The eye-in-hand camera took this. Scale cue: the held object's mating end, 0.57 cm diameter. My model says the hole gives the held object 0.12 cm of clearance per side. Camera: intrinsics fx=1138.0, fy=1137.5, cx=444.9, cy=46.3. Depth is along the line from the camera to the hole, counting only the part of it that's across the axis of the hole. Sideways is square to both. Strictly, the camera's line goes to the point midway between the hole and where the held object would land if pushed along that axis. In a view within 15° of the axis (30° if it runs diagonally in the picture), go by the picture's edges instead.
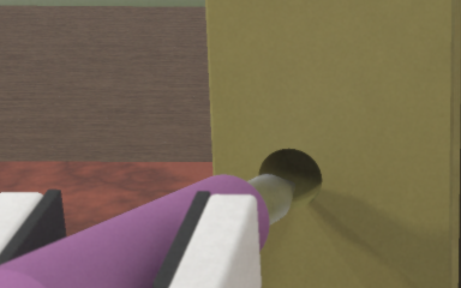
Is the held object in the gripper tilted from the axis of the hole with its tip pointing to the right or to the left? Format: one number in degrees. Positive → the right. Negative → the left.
12
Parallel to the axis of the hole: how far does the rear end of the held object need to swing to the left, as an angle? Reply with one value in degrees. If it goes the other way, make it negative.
-12
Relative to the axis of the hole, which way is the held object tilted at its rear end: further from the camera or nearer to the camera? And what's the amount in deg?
nearer, 6°
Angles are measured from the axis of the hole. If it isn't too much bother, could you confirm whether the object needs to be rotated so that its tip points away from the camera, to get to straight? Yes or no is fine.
No
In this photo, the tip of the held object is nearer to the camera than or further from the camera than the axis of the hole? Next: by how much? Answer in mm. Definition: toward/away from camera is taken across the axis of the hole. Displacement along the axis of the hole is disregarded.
further, 1 mm
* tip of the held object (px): (292, 185)
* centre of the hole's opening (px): (290, 178)
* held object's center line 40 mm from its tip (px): (146, 263)
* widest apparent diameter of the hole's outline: 64 px
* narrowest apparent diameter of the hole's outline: 59 px
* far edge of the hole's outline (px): (276, 204)
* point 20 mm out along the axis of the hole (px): (252, 245)
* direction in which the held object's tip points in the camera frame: [0.20, -0.06, 0.98]
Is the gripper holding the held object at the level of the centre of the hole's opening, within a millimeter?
yes
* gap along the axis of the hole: 0 mm
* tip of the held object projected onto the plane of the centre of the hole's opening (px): (292, 184)
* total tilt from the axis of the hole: 13°
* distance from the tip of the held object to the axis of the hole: 1 mm
